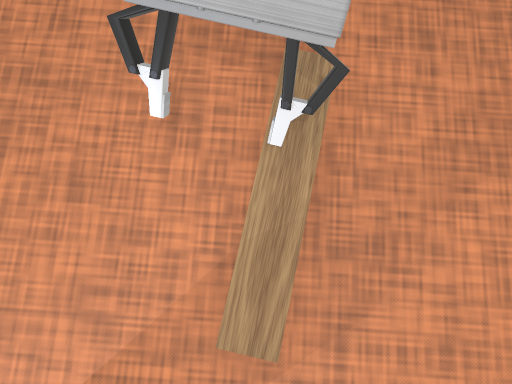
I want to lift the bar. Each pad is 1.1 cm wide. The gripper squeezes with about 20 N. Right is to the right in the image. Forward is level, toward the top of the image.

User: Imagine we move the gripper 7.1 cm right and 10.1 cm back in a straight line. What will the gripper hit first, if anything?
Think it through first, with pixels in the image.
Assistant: Path of the gripper's tip: (216, 128) to (319, 270)
Height above the table: 3.3 cm to 3.3 cm
Nothing is in the way.
Answer: Nothing
